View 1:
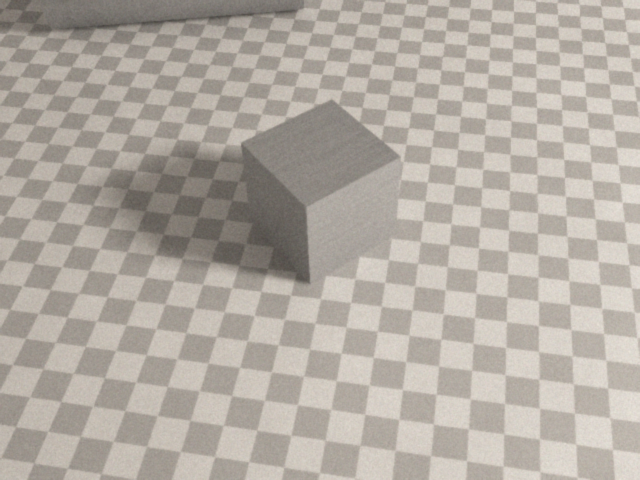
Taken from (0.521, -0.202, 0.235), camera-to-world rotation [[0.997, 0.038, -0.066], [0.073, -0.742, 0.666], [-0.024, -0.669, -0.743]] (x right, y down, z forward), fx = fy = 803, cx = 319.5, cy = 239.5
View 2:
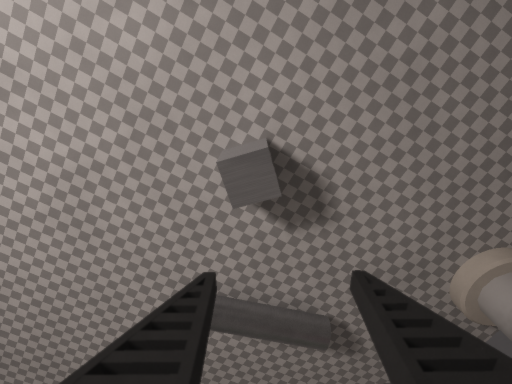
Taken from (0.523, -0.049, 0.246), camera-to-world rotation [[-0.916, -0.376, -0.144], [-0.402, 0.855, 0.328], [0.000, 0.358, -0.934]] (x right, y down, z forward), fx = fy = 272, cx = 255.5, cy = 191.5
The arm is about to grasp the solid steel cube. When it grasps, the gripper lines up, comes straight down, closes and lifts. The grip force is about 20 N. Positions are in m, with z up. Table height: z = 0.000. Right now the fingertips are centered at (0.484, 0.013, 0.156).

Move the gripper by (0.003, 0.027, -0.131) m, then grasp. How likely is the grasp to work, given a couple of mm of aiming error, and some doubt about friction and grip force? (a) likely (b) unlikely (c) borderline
b

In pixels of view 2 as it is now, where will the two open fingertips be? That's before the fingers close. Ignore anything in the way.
(222, 204) and (283, 203)

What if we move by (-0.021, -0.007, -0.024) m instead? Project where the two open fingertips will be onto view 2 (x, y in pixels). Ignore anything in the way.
(268, 253) and (380, 251)

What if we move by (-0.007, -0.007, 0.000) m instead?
(239, 274) and (375, 272)

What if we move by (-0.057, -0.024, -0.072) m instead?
(326, 208) and (409, 207)
